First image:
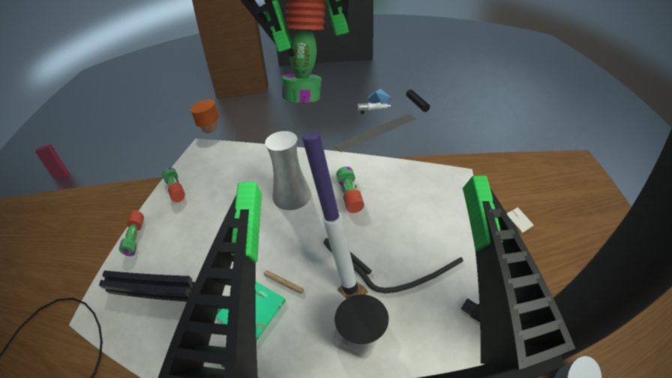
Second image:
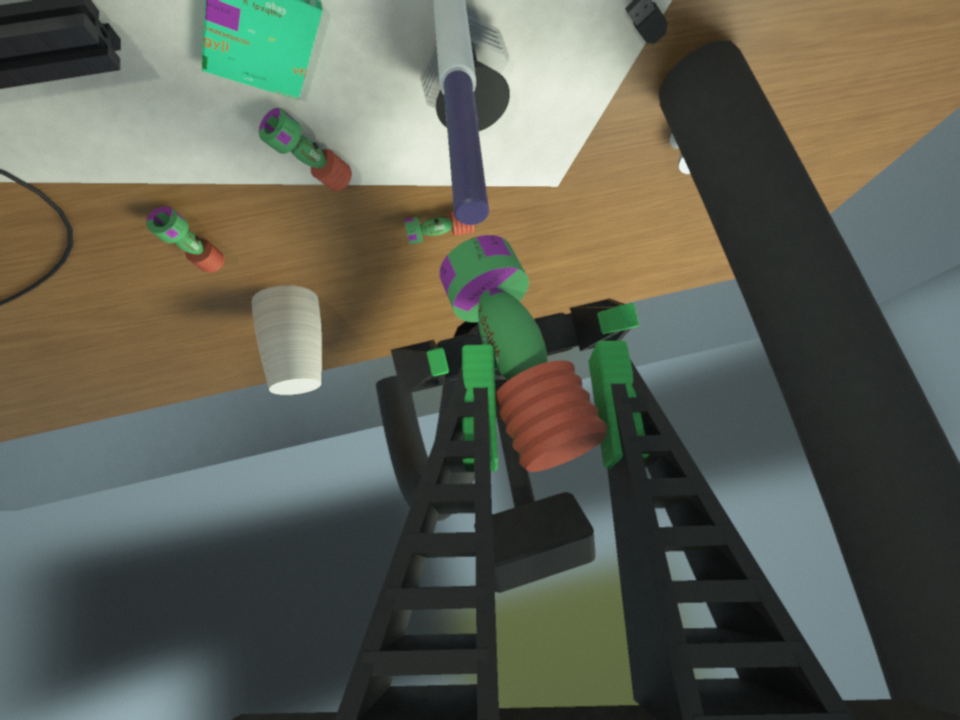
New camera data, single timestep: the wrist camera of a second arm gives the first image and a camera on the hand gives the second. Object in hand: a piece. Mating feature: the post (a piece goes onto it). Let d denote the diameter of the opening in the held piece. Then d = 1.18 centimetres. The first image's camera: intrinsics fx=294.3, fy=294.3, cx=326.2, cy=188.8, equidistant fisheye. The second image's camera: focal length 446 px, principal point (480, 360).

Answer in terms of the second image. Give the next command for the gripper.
Swing the piece's tail end 16° to the left, pivoting on its leading end. Shift the piece 0.4 cm further from the camera. Then slide it straight on.
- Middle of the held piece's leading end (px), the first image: (301, 97)
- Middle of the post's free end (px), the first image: (310, 135)
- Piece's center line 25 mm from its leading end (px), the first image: (303, 54)
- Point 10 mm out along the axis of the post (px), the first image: (306, 119)
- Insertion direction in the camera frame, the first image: [0.20, 0.79, 0.59]
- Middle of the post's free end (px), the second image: (471, 213)
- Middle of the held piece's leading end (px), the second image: (476, 264)
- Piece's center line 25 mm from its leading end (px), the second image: (510, 335)
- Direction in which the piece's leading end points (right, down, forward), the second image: [-0.35, -0.82, 0.45]
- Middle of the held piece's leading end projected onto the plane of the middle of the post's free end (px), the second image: (469, 203)
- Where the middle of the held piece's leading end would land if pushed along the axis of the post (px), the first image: (310, 132)
